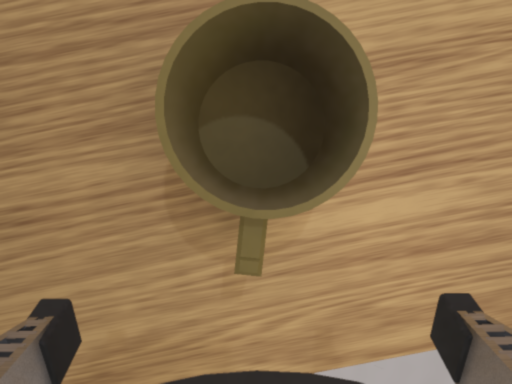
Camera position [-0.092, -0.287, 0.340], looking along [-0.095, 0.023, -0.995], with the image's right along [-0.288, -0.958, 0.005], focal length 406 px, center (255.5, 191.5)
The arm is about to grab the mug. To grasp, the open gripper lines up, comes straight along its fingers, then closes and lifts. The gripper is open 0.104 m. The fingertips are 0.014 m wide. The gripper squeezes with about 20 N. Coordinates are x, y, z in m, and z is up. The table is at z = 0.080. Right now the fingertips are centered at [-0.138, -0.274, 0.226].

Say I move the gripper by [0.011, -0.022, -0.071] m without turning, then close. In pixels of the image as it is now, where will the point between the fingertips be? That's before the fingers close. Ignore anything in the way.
[293, 220]

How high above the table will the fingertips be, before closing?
0.075 m

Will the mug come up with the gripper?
Yes.
